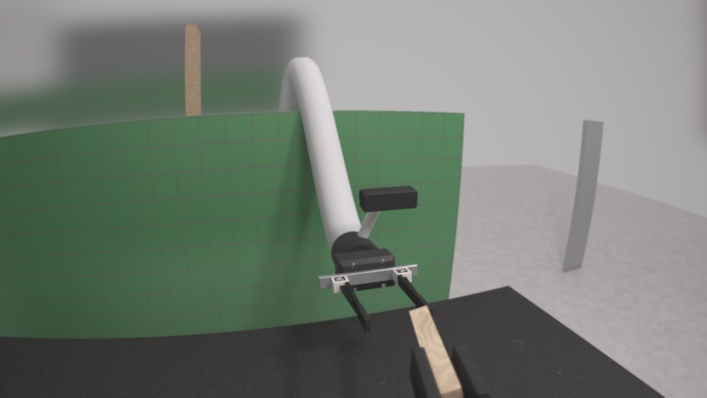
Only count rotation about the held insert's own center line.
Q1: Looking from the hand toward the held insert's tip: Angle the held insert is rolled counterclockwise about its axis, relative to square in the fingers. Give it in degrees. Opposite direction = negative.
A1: 19

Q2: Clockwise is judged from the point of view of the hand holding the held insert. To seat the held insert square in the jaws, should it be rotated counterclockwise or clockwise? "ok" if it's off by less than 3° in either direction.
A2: Clockwise

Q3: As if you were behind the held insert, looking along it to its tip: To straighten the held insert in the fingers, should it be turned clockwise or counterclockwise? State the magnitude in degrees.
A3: Clockwise, 19°
